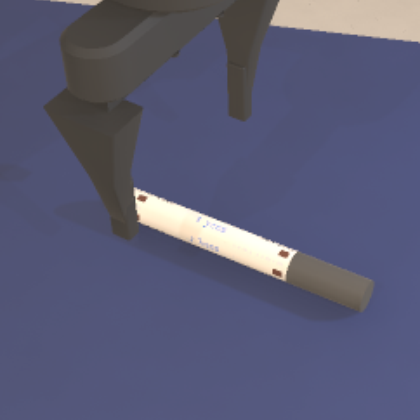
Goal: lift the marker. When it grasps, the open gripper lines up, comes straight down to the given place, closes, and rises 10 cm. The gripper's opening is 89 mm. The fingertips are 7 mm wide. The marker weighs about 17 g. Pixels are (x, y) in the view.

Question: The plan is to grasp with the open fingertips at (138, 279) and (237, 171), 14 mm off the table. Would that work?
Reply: No
